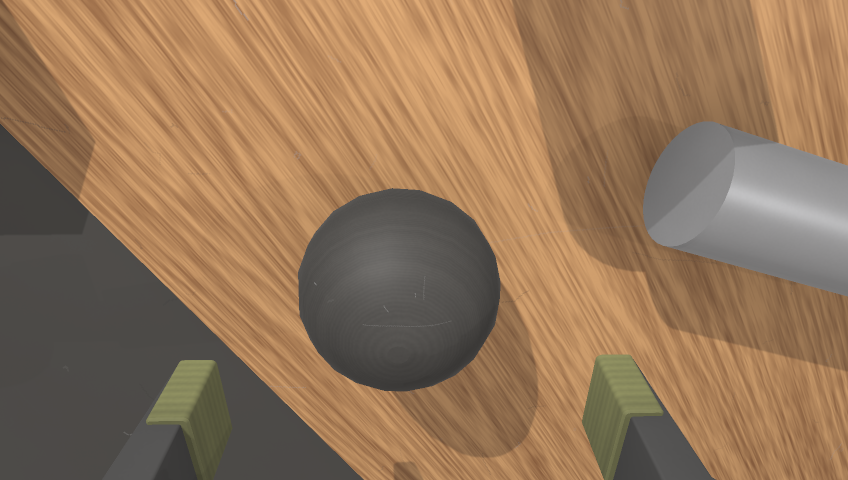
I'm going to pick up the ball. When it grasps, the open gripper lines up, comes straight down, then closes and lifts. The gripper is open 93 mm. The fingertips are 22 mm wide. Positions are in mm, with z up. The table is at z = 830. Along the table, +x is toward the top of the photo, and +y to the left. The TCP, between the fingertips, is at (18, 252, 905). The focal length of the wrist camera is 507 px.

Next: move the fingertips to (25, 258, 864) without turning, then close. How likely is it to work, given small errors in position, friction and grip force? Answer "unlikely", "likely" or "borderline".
likely

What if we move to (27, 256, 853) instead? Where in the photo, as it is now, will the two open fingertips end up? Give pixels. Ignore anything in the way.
(258, 259) and (532, 258)

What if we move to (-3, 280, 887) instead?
(160, 404) and (467, 399)

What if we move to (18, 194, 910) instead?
(455, 404) and (820, 398)

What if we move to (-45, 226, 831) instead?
(363, 373) and (571, 370)

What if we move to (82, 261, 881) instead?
(169, 119) and (559, 120)

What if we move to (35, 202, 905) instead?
(420, 337) and (798, 333)
